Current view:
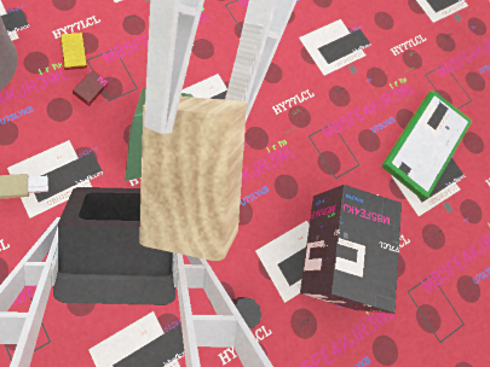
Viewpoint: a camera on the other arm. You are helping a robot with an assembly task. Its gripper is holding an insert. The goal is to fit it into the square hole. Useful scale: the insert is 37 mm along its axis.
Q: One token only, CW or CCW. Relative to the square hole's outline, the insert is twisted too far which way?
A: CW
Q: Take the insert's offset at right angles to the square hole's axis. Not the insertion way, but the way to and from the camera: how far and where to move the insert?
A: 26.7 mm farther from the camera
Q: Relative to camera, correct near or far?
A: Far
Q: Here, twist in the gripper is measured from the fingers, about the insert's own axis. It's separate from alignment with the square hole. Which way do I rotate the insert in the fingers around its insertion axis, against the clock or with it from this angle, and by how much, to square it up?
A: With the clock, 22.1°
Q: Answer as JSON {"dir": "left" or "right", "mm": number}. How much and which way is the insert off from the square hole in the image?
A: {"dir": "right", "mm": 22.3}
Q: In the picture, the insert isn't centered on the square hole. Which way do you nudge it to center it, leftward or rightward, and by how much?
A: Leftward, 22.3 mm
